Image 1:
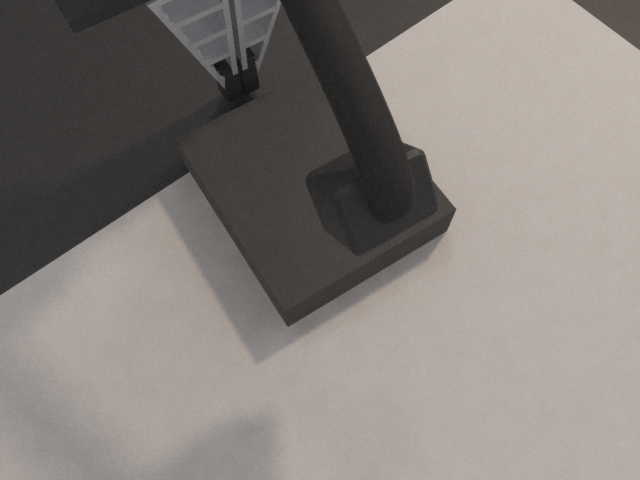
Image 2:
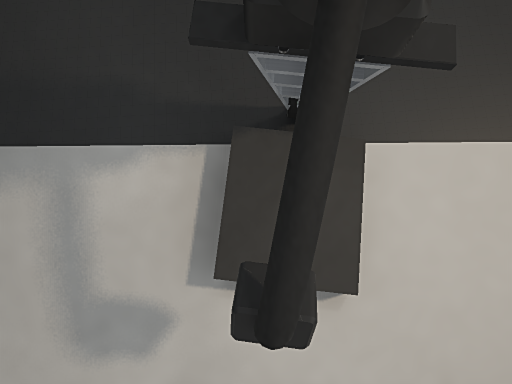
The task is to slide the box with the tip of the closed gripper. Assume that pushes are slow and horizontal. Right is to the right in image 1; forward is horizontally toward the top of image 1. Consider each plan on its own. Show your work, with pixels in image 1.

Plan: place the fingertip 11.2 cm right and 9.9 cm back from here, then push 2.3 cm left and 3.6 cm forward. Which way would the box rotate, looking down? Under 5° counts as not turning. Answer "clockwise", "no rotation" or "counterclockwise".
Center of mass: (311, 185)
Path: (485, 272) to (427, 199)
Looking along the push, its line passes 4.2 cm right of the center of mass.
Pushing on the right turns it counterclockwise.
Answer: counterclockwise

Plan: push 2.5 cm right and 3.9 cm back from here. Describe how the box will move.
Center of mass: (311, 185)
Path: (239, 88) to (286, 153)
Looking along the push, its line passes 0.1 cm left of the center of mass.
That leaves almost no lever to turn it.
Answer: It slides along with almost no turn.

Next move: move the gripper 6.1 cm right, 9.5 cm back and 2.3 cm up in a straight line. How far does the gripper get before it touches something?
Path of the gripper's tip: (239, 88) to (372, 240)
Height above the table: 0.5 cm to 2.8 cm
After 1.8 cm, a finger hits the box at (269, 92).
Answer: About 1.8 cm

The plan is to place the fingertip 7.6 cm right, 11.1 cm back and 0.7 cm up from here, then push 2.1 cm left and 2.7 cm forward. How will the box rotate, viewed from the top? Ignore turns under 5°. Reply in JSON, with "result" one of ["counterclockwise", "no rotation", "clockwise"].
Center of mass: (311, 185)
Path: (405, 293) to (353, 233)
Looking along the push, its line passes 0.1 cm left of the center of mass.
That leaves almost no lever to turn it.
Answer: {"result": "no rotation"}

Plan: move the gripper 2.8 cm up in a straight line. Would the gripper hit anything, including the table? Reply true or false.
Path of the gripper's tip: (239, 88) to (231, 48)
Height above the table: 0.5 cm to 3.3 cm
Nothing is in the way.
Answer: false

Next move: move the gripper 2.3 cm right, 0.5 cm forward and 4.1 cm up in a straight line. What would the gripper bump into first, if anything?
Path of the gripper's tip: (239, 88) to (279, 18)
Height above the table: 0.5 cm to 4.6 cm
Nothing is in the way.
Answer: Nothing
